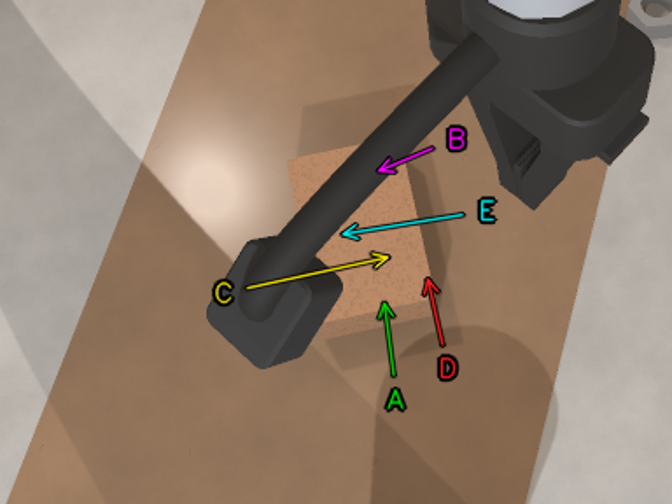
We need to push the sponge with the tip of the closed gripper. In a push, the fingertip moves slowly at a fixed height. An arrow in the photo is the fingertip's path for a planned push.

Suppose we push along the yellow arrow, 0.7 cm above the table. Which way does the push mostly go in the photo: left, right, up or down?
right

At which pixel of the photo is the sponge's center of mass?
(361, 236)

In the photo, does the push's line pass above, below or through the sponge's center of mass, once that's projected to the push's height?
Below it

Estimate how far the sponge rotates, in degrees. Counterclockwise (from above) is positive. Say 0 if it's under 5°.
40
